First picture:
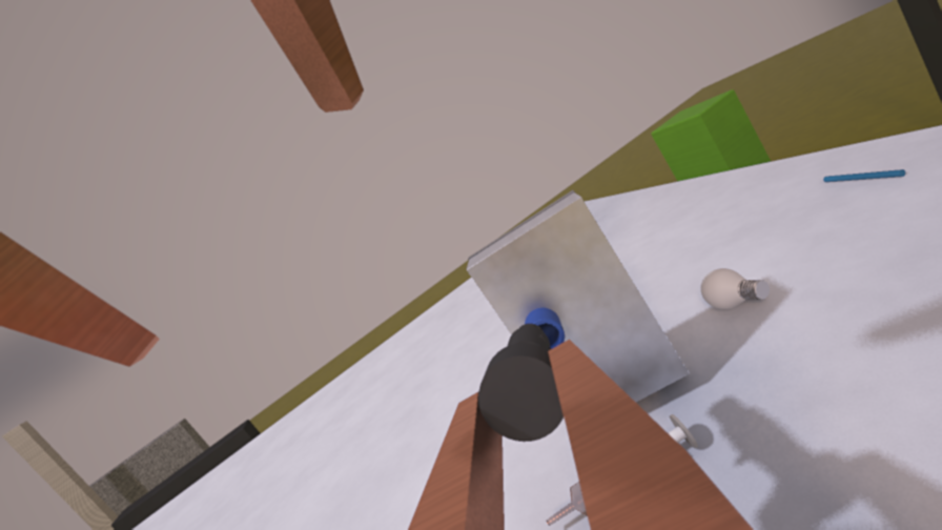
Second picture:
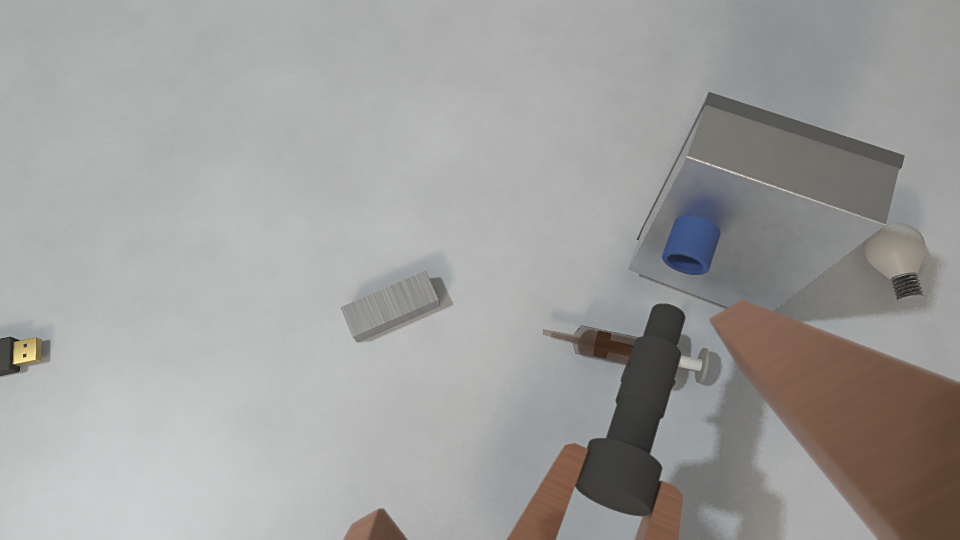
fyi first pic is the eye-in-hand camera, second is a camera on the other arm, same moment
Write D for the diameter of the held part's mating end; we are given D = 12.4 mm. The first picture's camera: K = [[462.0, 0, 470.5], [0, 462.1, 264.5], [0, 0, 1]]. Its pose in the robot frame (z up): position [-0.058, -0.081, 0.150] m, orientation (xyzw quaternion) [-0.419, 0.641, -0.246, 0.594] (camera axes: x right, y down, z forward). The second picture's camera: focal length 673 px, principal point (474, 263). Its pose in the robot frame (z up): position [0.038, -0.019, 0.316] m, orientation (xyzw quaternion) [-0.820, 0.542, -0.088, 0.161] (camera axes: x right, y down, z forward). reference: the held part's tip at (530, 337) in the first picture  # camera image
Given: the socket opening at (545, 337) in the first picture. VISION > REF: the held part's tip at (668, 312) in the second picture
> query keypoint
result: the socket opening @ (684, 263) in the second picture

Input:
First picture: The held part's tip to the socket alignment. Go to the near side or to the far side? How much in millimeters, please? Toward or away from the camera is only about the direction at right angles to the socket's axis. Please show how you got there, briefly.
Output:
The first picture: tip at (530, 337), socket at (545, 337)
The second picture: tip at (668, 312), socket at (684, 263)
Let g be the gap along the axis, d the offset away from the first picture's camera, and s the offset to the right in the first picture
s ≈ -7.0 mm
In the first picture it looks -1.5 mm out along the axis: 0.4 g + 0.92 d + 0.03 s = -1.5
In the second picture it looks 18.9 mm out along the axis: 0.91 g + 0.37 d + 0.2 s = 18.9
Solving: g = 27.8 mm, d = -13.5 mm
=> far side, 13.5 mm
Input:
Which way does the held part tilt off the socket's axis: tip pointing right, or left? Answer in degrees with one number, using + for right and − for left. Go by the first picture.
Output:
4
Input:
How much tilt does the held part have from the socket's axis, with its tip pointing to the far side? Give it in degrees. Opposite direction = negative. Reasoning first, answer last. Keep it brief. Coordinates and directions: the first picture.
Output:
Tip at (530, 337)
50 mm back along its center line: (525, 374)
If it were straight, that would be at (540, 397)
The difference has a component of 24.5 px to the near side
At about 2.79 px/mm, that's 24.5 / 2.79 = 8.8 mm
Its back end leans asin(8.8 / 50) = 10° that way, so its tip points to the far side
=> 10
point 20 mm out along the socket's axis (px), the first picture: (550, 354)
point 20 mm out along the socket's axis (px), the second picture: (669, 307)
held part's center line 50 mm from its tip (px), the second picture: (631, 435)
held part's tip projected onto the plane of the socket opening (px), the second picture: (690, 247)
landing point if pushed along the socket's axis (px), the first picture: (526, 314)
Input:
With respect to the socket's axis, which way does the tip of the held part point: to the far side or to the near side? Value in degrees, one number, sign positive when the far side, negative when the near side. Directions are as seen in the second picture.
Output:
11
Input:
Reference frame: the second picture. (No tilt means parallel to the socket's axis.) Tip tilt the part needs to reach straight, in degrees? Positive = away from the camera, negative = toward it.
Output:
-11°
